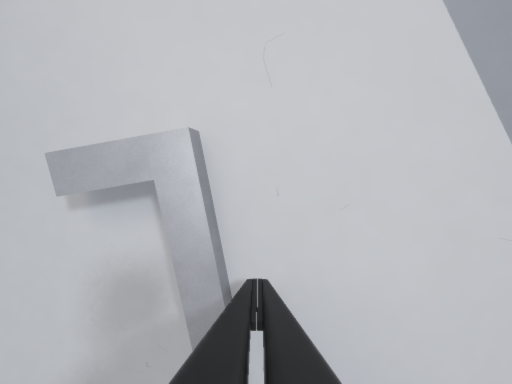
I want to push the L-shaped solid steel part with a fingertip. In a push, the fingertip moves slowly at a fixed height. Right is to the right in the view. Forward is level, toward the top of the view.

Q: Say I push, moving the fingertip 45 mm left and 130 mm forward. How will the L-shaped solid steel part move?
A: It slides along with almost no turn.

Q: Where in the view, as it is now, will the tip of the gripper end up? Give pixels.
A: (161, 18)

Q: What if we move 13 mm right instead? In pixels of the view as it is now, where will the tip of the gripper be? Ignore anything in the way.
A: (282, 282)

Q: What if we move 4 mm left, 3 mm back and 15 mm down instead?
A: (250, 274)
